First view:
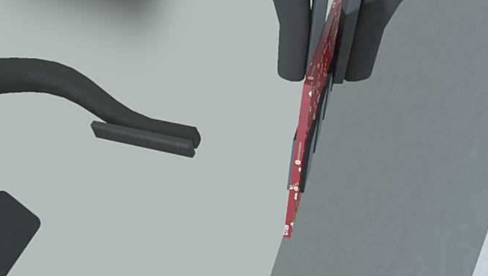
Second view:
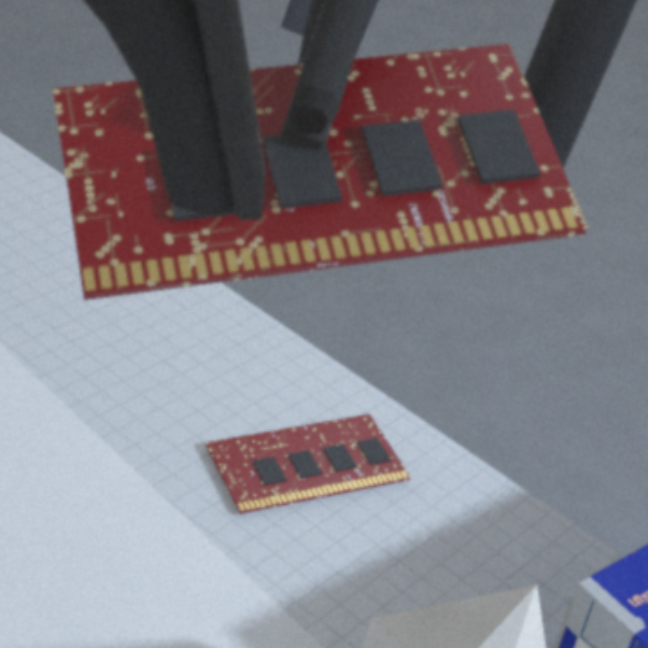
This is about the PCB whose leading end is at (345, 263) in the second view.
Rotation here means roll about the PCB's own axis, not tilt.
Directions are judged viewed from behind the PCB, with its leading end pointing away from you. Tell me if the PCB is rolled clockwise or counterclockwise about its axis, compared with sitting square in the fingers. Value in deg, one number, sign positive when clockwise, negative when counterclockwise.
14
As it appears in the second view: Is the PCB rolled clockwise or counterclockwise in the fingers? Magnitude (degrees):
14° counterclockwise
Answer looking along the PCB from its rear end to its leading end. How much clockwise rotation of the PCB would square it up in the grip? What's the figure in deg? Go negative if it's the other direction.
-14
